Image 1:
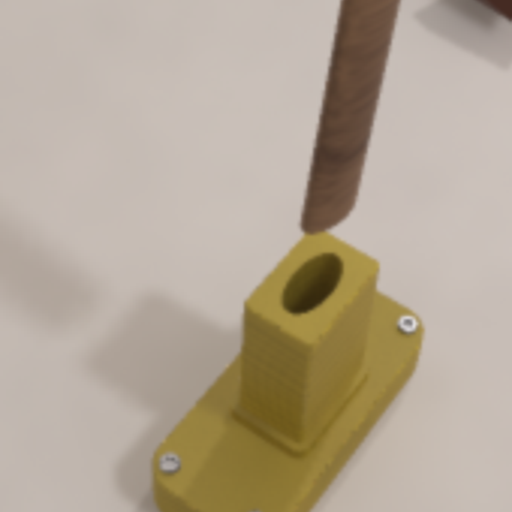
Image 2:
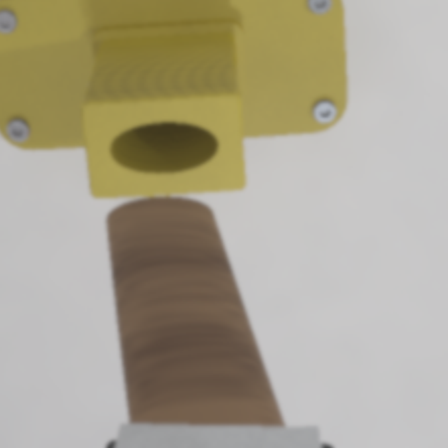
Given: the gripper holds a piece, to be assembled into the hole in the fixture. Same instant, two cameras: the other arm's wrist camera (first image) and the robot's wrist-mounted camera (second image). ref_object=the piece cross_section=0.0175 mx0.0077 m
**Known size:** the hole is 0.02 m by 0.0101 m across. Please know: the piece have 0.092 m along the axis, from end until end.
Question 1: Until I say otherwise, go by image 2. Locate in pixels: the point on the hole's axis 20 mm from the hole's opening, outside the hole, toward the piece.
(160, 191)

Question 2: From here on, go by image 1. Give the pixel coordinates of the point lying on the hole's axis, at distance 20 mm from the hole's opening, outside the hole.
(319, 228)

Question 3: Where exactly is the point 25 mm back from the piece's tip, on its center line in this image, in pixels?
(345, 125)

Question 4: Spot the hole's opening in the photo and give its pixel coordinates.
(312, 283)

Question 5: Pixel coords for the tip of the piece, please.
(328, 214)

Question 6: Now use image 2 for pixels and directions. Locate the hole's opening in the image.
(164, 148)

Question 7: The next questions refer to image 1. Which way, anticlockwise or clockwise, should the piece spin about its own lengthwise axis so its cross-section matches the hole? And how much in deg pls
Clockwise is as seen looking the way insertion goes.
Anticlockwise, 4 deg

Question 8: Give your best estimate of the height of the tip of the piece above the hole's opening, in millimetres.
26.0 mm

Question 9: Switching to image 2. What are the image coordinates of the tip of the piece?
(159, 215)

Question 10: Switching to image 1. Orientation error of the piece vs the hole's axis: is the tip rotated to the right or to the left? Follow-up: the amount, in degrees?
Left, 3 deg

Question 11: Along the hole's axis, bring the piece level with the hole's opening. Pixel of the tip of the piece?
(319, 286)

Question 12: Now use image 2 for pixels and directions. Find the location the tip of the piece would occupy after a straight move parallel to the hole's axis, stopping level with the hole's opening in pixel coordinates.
(164, 156)

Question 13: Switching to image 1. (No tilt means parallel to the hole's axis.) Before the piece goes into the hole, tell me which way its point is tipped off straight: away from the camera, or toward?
Toward

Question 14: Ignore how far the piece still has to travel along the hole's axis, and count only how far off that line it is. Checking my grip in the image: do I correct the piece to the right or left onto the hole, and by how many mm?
Left, 1.5 mm

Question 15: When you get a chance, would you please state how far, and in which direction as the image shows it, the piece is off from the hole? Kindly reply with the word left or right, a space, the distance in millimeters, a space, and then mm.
right 1.5 mm

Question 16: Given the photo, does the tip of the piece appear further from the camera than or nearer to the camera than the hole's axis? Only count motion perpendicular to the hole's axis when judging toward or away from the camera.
Nearer

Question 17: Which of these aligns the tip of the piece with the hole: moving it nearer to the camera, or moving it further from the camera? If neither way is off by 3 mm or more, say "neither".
neither

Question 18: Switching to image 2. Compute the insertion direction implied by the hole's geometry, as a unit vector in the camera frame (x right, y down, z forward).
[-0.08, -0.18, 0.98]
